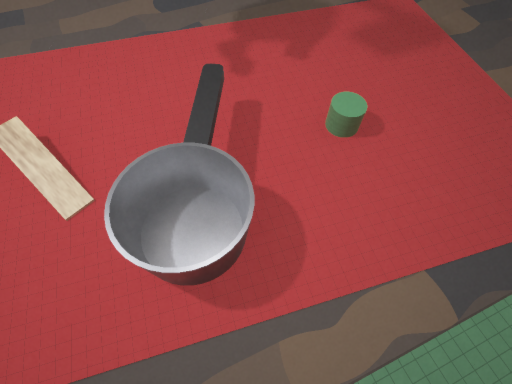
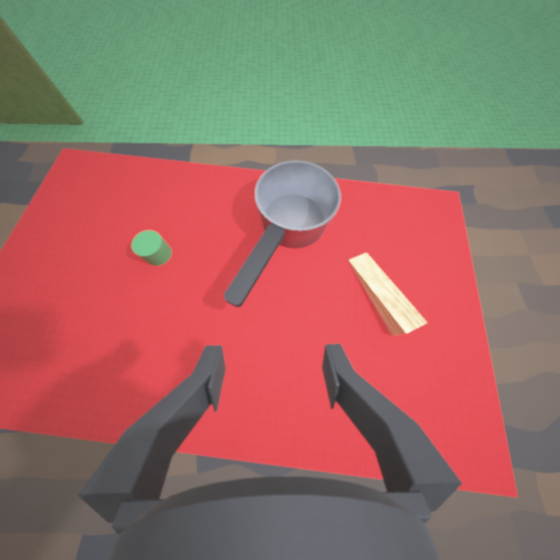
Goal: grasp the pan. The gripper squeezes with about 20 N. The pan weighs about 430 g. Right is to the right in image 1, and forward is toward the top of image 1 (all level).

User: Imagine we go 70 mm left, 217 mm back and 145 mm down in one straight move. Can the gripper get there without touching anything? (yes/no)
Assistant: yes
